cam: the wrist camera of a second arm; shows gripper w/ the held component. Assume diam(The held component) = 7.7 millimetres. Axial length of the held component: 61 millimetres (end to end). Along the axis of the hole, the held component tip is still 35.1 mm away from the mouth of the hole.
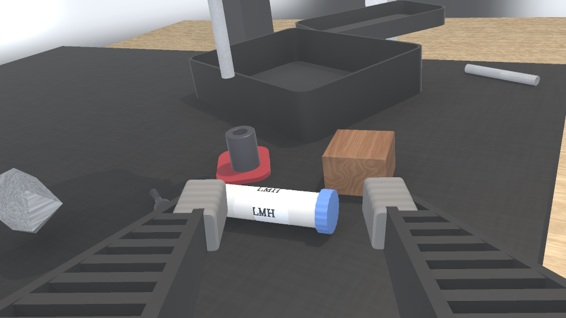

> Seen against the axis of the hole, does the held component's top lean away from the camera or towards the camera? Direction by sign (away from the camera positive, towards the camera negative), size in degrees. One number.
-1
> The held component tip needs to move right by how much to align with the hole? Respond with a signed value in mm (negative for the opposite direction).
1
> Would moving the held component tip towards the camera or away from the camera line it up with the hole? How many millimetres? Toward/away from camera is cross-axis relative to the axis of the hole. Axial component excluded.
towards, 1 mm
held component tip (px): x=228, y=76
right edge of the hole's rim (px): x=247, y=130
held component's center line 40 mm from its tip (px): x=215, y=5
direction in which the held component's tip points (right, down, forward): [0.11, 0.88, 0.47]
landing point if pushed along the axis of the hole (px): x=238, y=131
